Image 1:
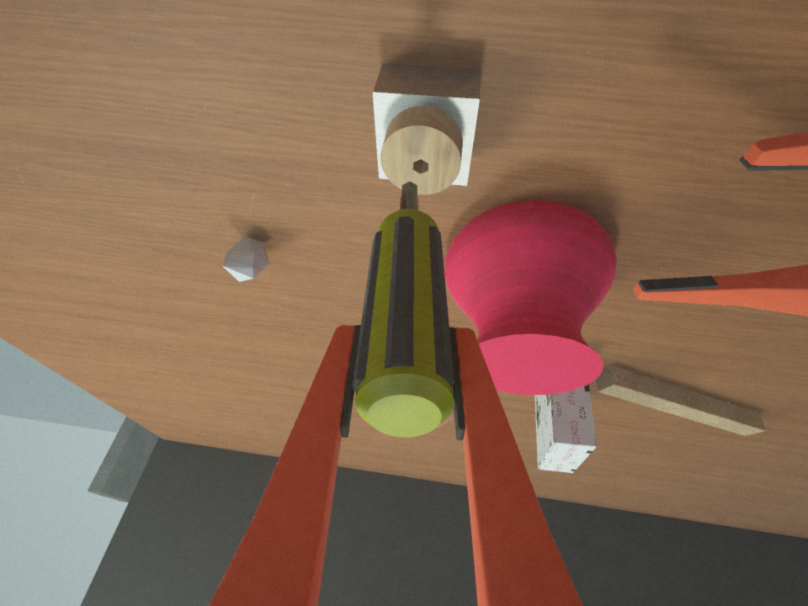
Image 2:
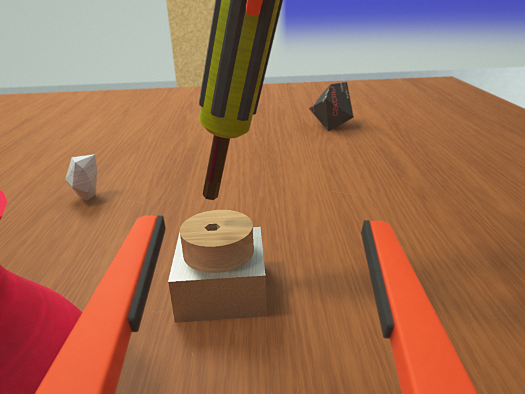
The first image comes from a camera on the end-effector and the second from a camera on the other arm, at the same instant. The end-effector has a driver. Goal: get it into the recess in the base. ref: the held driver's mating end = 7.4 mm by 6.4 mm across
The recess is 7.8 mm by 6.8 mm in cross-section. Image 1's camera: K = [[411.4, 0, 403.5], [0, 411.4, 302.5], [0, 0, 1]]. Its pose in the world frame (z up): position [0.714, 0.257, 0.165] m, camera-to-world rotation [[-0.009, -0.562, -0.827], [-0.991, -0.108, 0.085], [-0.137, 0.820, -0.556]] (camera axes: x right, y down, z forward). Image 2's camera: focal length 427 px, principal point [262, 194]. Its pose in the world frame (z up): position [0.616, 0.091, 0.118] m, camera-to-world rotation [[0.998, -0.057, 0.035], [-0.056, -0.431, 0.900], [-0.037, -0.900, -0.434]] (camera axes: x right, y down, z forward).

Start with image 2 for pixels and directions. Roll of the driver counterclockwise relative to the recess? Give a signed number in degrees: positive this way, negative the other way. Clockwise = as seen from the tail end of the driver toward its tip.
0

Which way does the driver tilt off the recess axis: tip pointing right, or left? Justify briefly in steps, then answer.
Tip at [209, 196]
50 mm back along its center line: [229, 97]
If it were straight, that would be at [199, 90]
The difference has a component of 29.2 px right
At about 2.39 px/mm, that's 29.2 / 2.39 = 12.2 mm
Its tail end leans asin(12.2 / 50) = 14° that way, so its tip points left
Final answer: Left

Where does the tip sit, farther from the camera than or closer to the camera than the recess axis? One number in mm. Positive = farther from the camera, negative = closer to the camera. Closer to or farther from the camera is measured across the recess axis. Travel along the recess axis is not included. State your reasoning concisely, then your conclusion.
Image 2: tip at [209, 196], recess at [212, 227]
Image 1: tip at [409, 188], recess at [420, 166]
Let g be the gap along the axis, d the offset away from image 2's camera, and s the offset to the right in image 2
s ≈ 0.3 mm
In image 2 it looks 14.6 mm out along the axis: 0.87 g + 0.49 d = 14.6
In image 1 it looks -2.9 mm across the axis (right is positive): -0.98 d - 0.22 s = -2.9
Solving: g = 15.2 mm, d = 2.9 mm
Final answer: 2.9

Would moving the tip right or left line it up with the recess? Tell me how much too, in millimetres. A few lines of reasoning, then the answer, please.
Tip at [209, 196], recess at [212, 227]
Gap along the axis ≈ 15.1 mm
Pushed straight in, it lands at [212, 224]
Its miss has a component of 0.6 px right
Scale that way ≈ 2.06 px/mm
Offset = 0.6 / 2.06 = 0.3 mm
Final answer: Left, 0.3 mm

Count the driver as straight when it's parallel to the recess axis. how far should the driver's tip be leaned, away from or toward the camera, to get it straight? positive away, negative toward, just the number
-8°
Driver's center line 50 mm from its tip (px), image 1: [408, 256]
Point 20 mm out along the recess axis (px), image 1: [415, 197]
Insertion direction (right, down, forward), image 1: [0.14, -0.82, 0.56]
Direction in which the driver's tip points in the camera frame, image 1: [0.02, -0.65, 0.76]
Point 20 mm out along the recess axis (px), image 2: [208, 189]
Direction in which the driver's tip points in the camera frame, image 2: [-0.23, 0.83, 0.51]
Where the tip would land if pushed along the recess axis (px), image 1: [414, 166]

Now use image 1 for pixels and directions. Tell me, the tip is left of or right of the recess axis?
Left

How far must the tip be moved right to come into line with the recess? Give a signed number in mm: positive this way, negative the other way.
2.9

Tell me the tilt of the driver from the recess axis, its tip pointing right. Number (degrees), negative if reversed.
-4

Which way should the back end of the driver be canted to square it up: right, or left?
It should be canted left.

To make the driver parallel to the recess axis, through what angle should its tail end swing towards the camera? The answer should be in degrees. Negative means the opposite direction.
-16

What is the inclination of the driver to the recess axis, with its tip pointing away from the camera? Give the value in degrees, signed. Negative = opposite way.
16
